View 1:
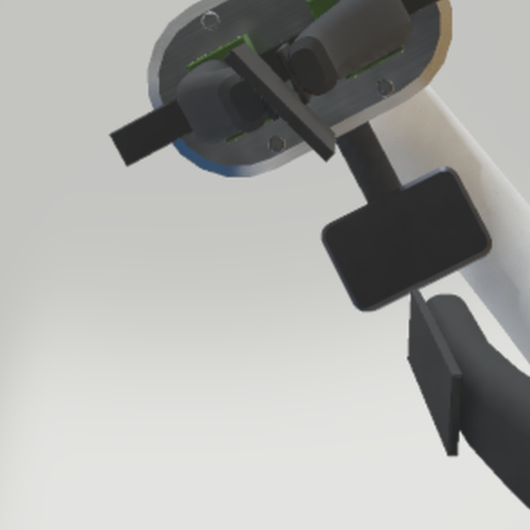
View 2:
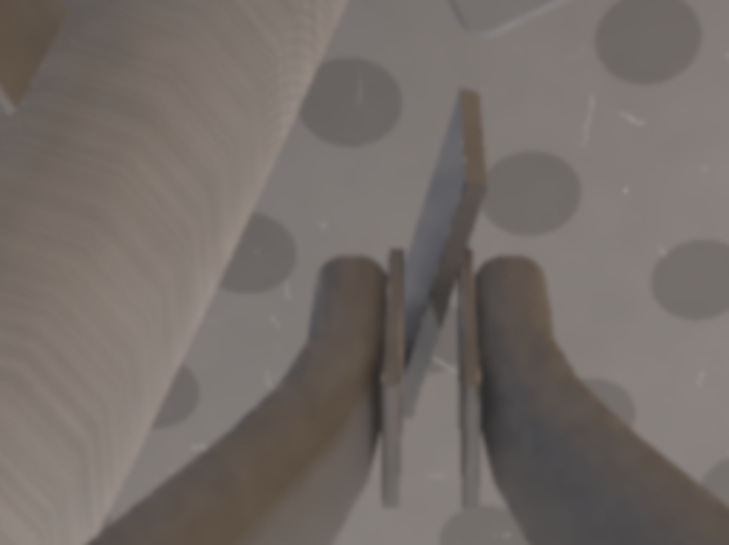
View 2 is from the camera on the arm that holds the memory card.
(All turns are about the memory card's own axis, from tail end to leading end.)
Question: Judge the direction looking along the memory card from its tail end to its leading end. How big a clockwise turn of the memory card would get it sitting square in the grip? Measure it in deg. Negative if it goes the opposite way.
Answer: -17
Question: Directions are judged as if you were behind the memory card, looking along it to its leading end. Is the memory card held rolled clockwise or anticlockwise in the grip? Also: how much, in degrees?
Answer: clockwise, 17°
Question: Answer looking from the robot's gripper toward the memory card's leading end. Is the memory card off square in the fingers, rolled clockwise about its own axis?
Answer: yes
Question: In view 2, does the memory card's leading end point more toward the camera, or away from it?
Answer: away
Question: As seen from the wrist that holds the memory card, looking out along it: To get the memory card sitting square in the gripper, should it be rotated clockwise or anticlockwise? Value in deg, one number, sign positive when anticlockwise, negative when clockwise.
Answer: 17
